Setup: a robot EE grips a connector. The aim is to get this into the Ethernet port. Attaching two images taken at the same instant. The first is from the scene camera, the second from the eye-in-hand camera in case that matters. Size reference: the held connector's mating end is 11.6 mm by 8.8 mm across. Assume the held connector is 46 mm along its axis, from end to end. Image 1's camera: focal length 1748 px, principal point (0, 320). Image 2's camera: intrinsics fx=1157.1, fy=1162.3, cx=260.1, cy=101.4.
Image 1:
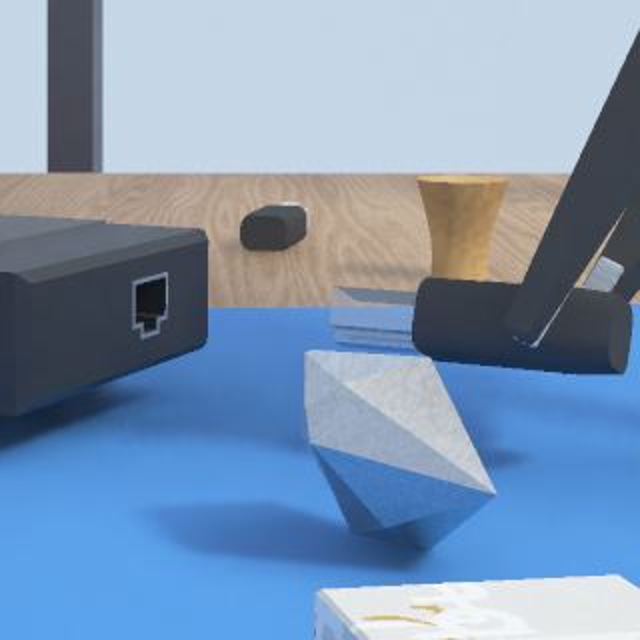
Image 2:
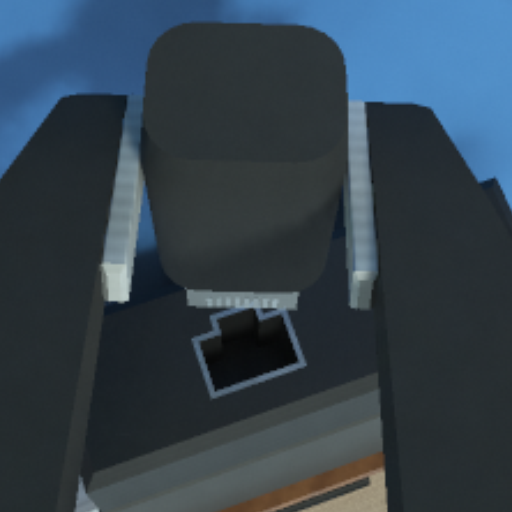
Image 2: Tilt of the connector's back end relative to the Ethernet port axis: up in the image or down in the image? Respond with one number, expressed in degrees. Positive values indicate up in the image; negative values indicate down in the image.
0
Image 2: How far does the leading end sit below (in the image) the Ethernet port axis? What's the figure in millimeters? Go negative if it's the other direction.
0.8
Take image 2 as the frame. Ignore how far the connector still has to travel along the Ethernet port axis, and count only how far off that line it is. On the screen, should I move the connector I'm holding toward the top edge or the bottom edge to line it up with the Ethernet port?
top
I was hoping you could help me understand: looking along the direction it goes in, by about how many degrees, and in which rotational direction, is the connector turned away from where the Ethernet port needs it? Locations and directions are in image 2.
21° clockwise
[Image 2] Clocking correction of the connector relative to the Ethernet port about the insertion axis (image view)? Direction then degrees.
CCW 21 deg
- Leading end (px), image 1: (341, 312)
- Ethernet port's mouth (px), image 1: (150, 300)
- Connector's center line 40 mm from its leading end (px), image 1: (582, 331)
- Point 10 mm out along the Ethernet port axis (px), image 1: (200, 304)
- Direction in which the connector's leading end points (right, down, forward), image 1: [-0.85, -0.08, 0.52]
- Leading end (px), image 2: (243, 278)
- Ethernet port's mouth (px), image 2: (248, 352)
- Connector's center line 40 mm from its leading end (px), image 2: (245, 124)
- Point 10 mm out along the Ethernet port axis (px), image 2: (249, 333)
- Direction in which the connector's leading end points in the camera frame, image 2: [-0.02, 0.44, 0.90]
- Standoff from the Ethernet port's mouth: 35.8 mm
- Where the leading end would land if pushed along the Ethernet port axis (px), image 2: (242, 357)
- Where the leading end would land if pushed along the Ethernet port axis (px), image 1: (153, 297)
